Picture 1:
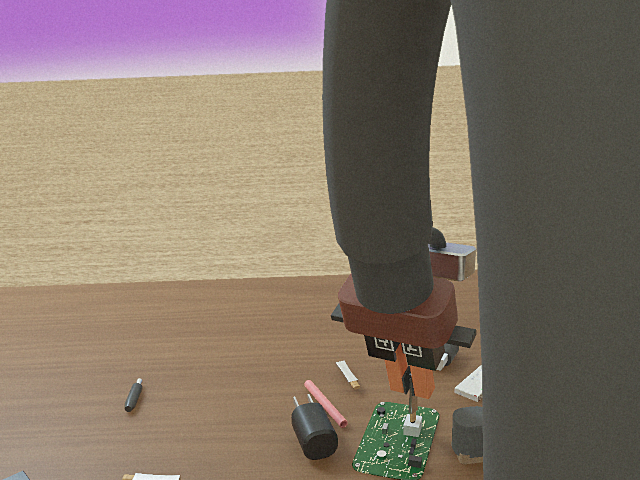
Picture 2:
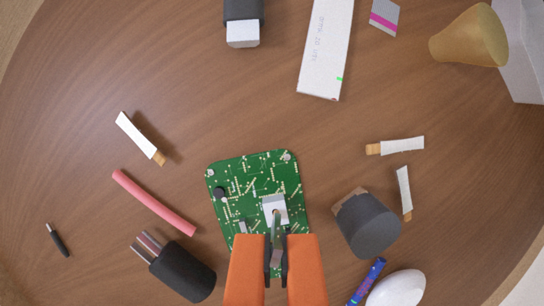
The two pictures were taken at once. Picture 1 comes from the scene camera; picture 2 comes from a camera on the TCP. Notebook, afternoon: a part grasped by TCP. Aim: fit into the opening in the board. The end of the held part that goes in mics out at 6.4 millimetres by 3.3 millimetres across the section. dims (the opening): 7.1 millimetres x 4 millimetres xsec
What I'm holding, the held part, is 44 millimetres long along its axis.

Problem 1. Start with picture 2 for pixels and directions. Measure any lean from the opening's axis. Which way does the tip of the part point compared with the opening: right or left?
Right
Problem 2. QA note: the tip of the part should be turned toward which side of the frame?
Left
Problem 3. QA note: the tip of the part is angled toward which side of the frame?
Right
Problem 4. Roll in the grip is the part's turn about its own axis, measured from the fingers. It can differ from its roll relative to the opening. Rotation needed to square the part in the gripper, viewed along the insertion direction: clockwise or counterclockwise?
Counterclockwise
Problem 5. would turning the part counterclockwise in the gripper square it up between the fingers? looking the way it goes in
yes
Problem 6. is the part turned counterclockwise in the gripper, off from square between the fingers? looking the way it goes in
no
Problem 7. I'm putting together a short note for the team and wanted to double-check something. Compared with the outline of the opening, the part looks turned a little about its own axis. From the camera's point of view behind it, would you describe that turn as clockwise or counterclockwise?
Clockwise
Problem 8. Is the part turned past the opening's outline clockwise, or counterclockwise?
clockwise
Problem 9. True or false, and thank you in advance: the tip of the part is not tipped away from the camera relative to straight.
False
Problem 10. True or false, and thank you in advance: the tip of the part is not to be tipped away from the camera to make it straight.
True
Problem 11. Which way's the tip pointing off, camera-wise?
Away from the camera.
